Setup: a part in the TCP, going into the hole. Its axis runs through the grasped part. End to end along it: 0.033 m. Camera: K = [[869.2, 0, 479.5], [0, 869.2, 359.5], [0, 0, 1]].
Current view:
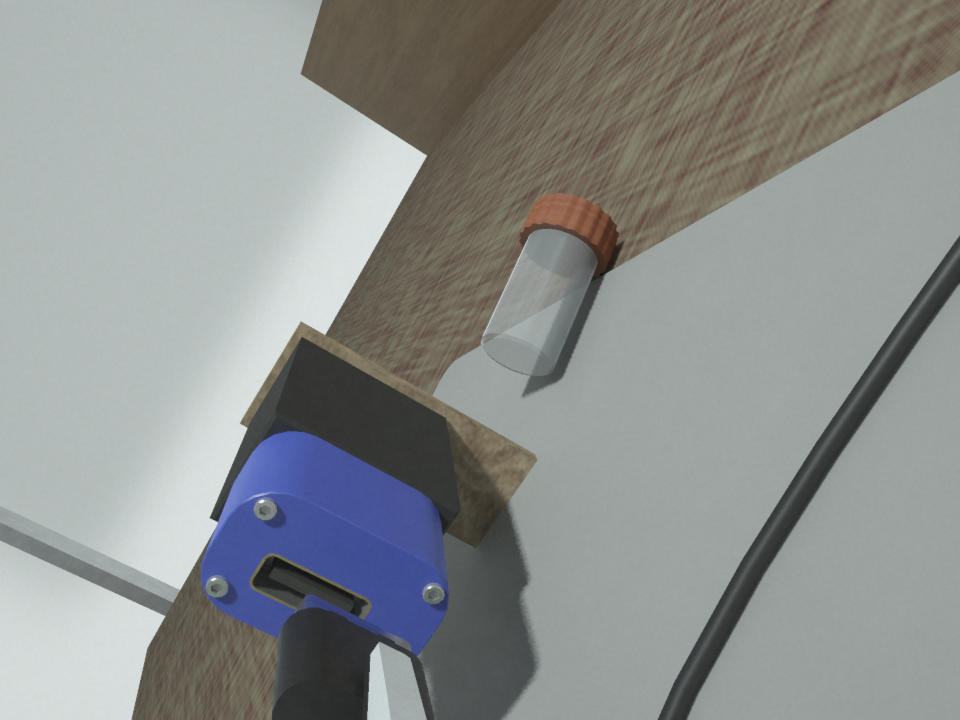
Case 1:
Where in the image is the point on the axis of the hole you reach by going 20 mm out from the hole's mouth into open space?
[301, 654]

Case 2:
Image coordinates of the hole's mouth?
[311, 594]

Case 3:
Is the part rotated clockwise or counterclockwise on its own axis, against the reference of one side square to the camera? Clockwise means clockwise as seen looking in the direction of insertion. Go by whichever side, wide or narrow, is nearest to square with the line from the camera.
Clockwise

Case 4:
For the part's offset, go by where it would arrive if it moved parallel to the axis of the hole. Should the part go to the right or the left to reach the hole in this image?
The left

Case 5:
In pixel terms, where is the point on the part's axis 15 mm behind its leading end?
[353, 676]

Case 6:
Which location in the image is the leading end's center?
[350, 635]

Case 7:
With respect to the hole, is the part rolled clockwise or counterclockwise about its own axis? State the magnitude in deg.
0 degrees

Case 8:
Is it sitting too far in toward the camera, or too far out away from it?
Too far in toward the camera

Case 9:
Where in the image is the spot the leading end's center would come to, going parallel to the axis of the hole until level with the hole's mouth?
[354, 587]

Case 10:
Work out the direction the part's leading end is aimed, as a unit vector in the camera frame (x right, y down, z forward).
[-0.18, -0.16, 0.97]

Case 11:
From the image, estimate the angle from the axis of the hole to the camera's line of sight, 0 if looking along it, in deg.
33

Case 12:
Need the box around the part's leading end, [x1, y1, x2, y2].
[285, 591, 414, 678]

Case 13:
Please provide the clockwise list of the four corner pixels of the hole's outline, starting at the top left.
[269, 553], [371, 603], [351, 633], [249, 584]

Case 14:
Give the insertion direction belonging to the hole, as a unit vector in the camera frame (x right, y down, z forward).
[-0.10, -0.30, 0.95]

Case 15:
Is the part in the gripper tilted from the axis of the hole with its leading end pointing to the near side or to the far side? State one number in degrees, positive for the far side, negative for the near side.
9

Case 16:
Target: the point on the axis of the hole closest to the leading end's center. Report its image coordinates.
[303, 643]

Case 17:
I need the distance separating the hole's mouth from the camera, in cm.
18.8 cm

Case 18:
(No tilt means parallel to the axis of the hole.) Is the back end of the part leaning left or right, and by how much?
Right, 4°

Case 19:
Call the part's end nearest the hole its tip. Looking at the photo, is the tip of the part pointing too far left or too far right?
It's pointing too far left.

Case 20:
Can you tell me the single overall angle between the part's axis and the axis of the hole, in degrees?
9
